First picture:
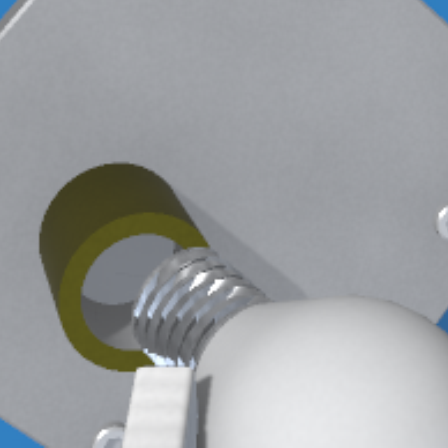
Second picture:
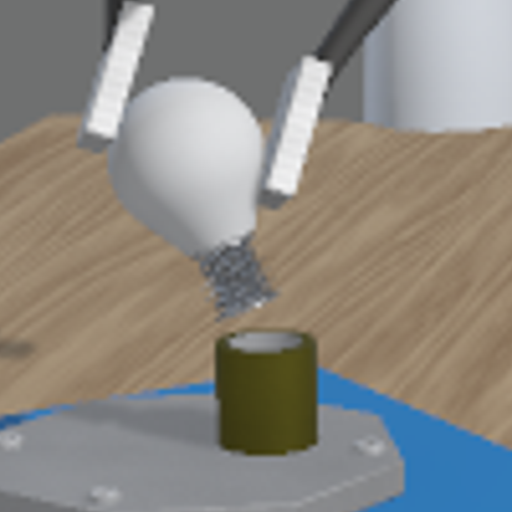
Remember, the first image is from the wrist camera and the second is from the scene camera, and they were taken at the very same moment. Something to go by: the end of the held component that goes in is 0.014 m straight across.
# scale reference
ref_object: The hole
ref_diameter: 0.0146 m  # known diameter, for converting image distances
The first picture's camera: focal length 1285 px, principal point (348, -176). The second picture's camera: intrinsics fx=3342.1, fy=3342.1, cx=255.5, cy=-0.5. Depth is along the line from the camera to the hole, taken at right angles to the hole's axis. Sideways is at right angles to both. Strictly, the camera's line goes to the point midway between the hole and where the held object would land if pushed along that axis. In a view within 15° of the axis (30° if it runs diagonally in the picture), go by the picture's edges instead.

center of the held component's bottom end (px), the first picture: (178, 298)
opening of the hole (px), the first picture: (140, 292)
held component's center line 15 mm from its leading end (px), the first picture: (251, 366)
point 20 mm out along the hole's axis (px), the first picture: (174, 365)
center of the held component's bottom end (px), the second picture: (248, 309)
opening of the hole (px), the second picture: (265, 341)
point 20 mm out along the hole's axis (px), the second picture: (262, 242)
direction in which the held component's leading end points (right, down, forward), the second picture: [0.38, 0.92, -0.04]
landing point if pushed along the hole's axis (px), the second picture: (249, 344)
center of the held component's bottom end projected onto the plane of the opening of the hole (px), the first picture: (165, 275)

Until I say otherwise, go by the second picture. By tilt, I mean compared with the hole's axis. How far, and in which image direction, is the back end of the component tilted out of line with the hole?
21° to the left

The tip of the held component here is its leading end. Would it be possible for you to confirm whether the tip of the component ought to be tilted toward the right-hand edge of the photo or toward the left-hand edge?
It ought to be tilted toward the left-hand edge.

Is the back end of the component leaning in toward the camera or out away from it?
away

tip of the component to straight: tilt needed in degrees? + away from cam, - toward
+11°

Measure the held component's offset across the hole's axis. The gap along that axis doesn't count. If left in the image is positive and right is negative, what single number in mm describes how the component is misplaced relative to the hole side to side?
+3.2 mm

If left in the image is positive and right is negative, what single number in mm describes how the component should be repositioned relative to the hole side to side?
-3.2 mm

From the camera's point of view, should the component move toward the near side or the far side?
Toward the far side.

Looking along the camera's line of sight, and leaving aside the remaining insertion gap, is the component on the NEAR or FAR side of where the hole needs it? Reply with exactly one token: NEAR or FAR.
NEAR

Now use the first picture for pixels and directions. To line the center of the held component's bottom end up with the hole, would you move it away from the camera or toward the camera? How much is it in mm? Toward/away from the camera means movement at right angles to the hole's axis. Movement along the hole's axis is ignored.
0.2 mm away
